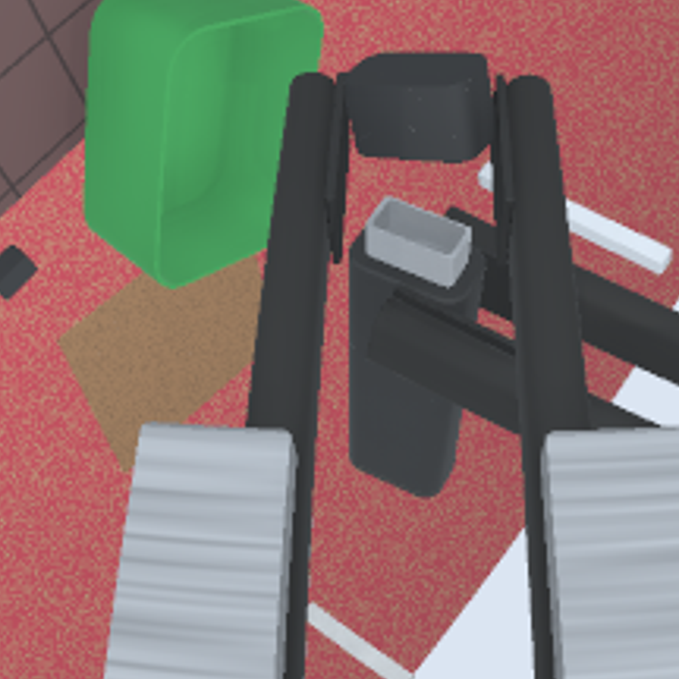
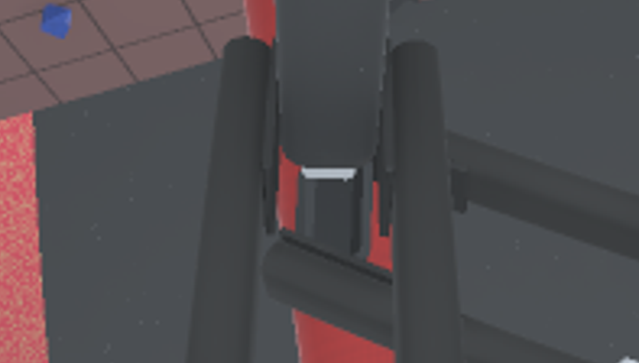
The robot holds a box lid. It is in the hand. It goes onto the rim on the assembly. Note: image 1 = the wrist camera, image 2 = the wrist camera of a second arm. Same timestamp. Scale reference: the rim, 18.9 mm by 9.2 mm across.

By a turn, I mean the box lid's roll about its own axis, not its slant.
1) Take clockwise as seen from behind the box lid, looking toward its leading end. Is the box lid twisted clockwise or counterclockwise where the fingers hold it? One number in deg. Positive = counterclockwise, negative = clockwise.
-27
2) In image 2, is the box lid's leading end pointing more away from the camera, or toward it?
toward
